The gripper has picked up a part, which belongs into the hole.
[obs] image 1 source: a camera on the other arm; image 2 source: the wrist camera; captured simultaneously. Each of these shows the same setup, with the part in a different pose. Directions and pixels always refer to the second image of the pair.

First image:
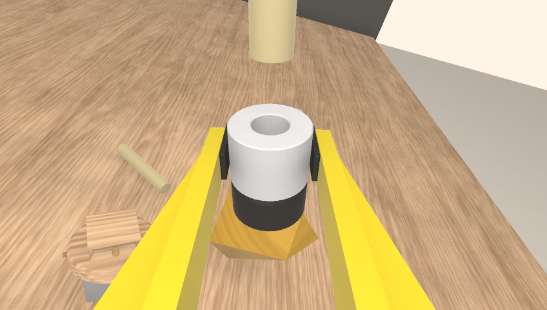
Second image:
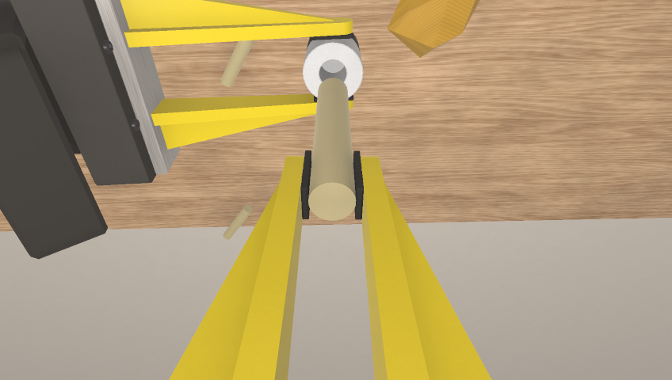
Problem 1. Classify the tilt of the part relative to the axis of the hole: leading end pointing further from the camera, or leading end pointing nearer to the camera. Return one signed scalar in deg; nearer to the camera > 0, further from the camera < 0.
0
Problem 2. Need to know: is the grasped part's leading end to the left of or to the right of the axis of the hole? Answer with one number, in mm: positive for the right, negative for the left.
0.0
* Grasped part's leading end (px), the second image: (332, 92)
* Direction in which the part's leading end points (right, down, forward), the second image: [0.00, -0.58, 0.82]

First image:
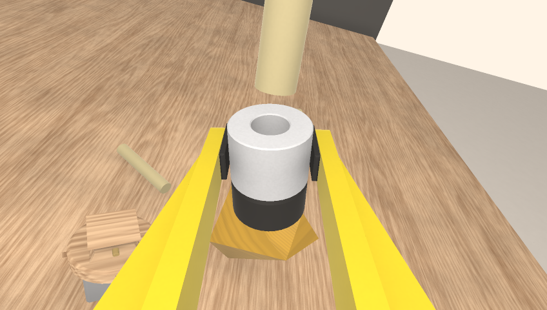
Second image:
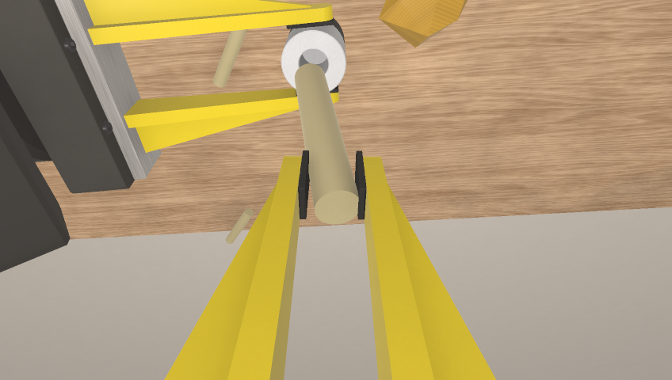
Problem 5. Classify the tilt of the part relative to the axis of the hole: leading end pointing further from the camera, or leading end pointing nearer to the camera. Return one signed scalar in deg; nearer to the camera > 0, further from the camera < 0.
5
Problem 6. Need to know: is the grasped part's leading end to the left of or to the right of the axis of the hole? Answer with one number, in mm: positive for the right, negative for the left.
-0.7
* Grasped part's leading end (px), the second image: (309, 78)
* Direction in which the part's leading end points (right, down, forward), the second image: [-0.15, -0.66, 0.74]
